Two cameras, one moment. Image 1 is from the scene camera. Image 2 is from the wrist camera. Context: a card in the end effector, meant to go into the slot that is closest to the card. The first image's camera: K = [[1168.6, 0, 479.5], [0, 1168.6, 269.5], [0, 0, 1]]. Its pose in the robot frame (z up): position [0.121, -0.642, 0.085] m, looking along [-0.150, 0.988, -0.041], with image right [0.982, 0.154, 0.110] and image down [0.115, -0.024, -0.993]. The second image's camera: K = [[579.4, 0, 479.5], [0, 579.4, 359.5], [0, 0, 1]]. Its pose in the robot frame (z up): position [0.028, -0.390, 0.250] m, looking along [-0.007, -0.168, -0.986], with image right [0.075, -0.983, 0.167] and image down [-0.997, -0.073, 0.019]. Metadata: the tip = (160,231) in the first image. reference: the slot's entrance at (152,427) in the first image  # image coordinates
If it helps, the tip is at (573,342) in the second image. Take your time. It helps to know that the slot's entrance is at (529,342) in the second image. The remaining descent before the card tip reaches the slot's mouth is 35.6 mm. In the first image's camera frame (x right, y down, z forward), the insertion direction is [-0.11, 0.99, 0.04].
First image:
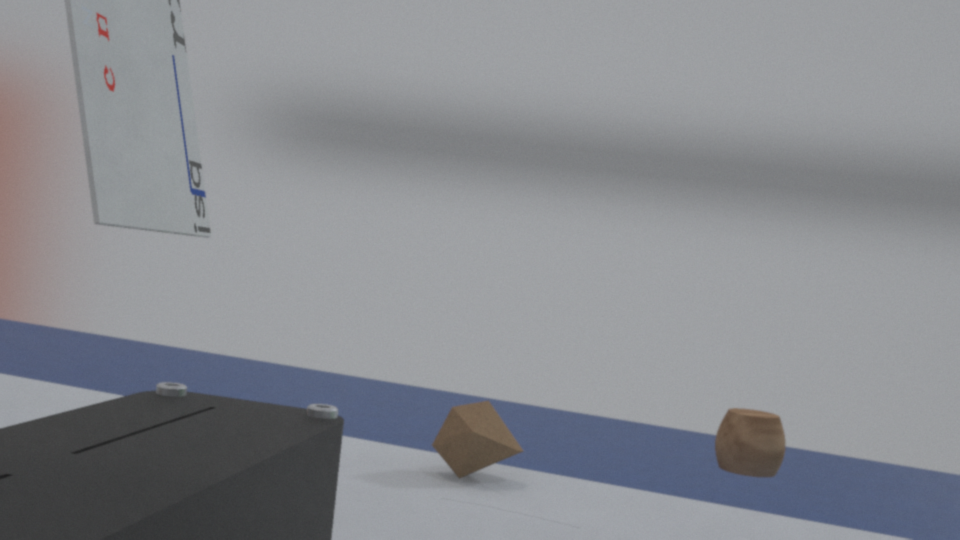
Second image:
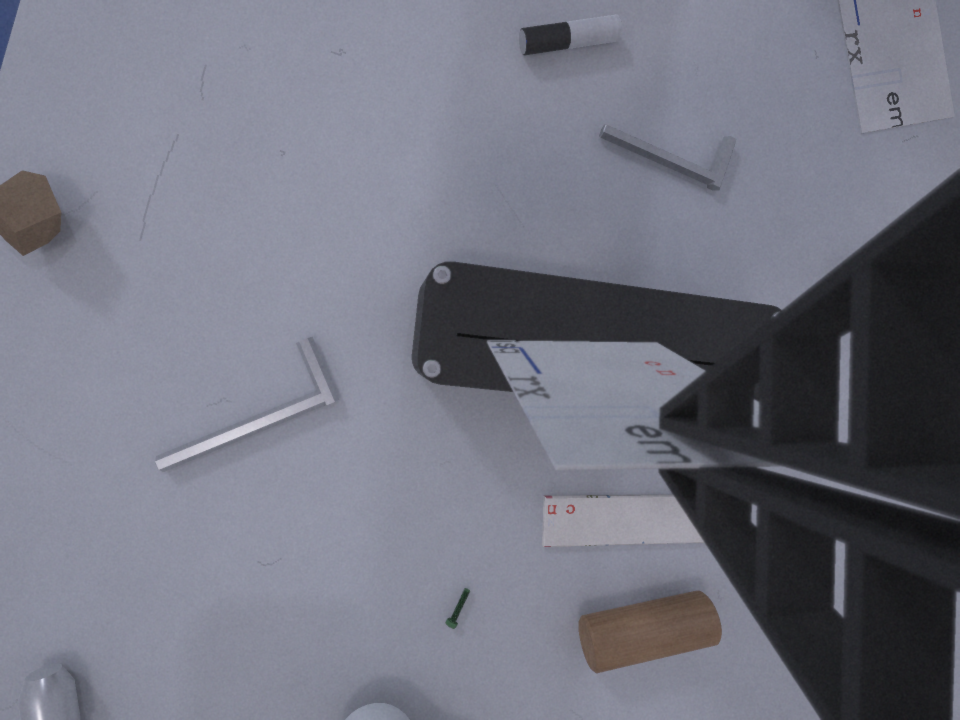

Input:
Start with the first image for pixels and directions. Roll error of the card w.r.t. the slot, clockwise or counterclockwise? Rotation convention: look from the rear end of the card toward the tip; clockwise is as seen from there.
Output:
Counterclockwise
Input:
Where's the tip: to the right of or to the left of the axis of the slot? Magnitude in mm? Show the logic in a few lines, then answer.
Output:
Tip at (160,231), slot at (152,427)
Gap along the axis ≈ 35.6 mm
Pushed straight in, it lands at (140,431)
Its miss has a component of 11.3 px left
Scale that way ≈ 5.8 px/mm
Offset = 11.3 / 5.8 = 1.9 mm
=> Left, 1.9 mm
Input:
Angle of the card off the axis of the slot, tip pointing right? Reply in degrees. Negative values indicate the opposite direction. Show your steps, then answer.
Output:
Tip at (160,231)
30 mm back along its center line: (137,63)
If it were straight, that would be at (177,60)
The difference has a component of 39.5 px left
At about 5.95 px/mm, that's 39.5 / 5.95 = 6.6 mm
Its rear end leans asin(6.6 / 30) = 13° that way, so its tip points right
=> 13
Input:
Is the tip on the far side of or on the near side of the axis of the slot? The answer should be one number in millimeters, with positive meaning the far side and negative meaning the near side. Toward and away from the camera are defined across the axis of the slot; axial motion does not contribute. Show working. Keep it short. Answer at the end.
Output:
The first image: tip at (160,231), slot at (152,427)
The second image: tip at (573,342), slot at (529,342)
Let g be the gap along the axis, d the offset away from the first image's camera, and s the offset to the right in the first image
s ≈ -1.9 mm
In the first image it looks 34.0 mm out along the axis: 0.98 g + 0.2 d = 34.0
In the second image it looks 13.7 mm out along the axis: 0.25 g - 0.93 d - 0.28 s = 13.7
Solving: g = 35.6 mm, d = -4.6 mm
=> -4.6
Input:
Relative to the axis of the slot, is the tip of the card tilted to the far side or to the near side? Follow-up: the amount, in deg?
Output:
Near side, 7°
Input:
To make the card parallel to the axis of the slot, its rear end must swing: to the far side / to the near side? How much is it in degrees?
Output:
Near side, 7°
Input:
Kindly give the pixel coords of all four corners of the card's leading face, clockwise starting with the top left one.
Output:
(97,224), (103,224), (209,237), (204,237)
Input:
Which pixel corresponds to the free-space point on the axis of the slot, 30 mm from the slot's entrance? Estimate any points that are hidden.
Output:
(168,262)
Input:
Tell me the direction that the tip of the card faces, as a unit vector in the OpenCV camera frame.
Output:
[0.14, 0.99, -0.02]
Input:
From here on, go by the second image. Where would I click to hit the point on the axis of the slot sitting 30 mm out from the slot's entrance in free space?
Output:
(553,341)
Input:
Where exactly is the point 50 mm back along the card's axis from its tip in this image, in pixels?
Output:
(633,395)
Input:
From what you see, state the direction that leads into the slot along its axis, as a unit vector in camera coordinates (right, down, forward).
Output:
[-0.17, -0.02, 0.99]
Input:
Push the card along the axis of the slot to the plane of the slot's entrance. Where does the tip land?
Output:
(542,343)
